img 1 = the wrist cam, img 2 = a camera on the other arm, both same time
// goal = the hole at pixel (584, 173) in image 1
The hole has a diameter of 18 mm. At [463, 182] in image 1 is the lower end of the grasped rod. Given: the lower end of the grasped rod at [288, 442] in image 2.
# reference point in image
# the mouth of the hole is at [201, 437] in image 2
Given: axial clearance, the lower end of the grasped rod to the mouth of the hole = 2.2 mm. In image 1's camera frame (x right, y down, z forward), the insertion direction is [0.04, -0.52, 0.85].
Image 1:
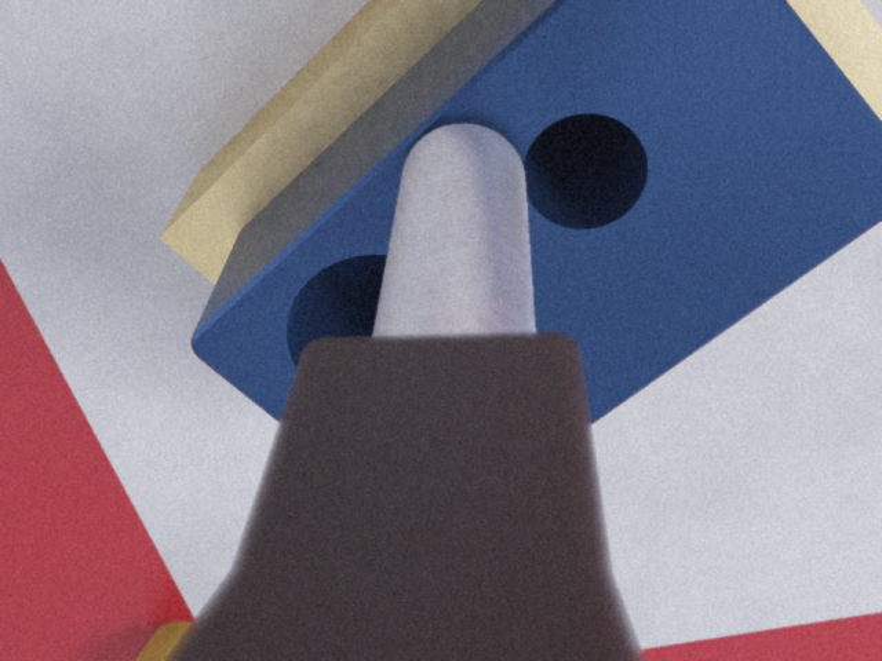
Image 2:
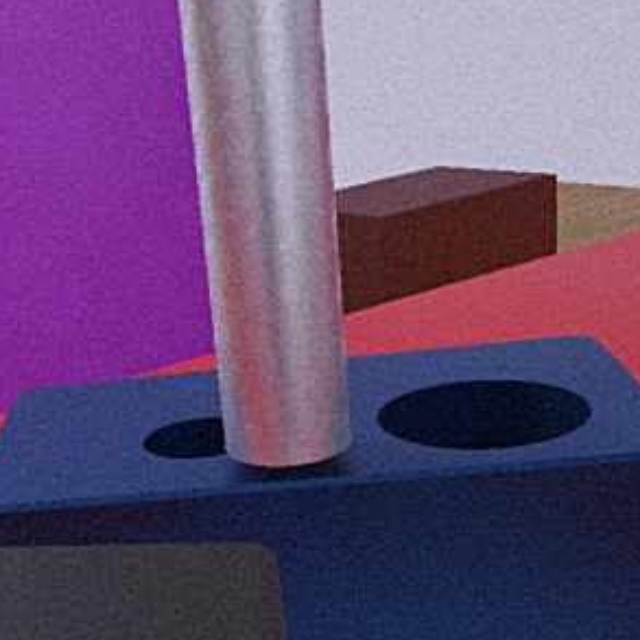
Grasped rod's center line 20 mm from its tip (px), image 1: [459, 245]
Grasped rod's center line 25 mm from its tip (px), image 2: [273, 269]
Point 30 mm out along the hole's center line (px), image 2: [179, 242]
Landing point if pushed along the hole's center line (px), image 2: [289, 456]
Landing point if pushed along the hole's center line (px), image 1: [463, 176]
